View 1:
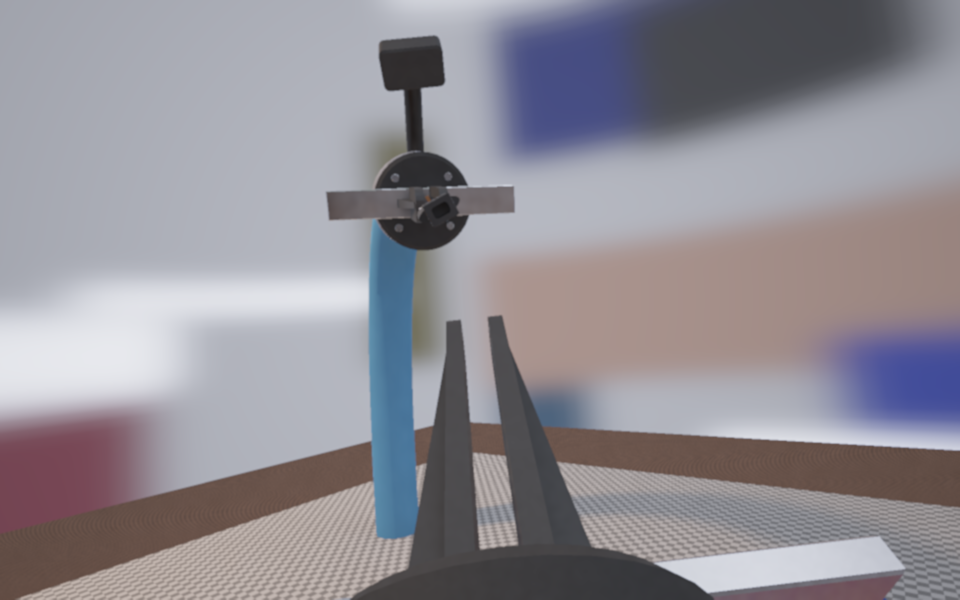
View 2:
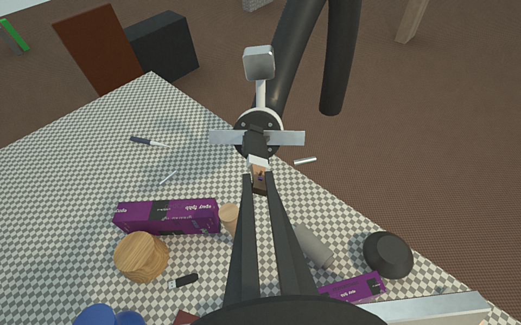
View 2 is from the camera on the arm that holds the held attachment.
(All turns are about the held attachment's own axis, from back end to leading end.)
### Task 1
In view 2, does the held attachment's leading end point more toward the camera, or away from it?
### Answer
Away
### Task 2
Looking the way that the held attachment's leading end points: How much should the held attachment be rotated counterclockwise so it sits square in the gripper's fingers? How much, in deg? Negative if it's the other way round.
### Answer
26
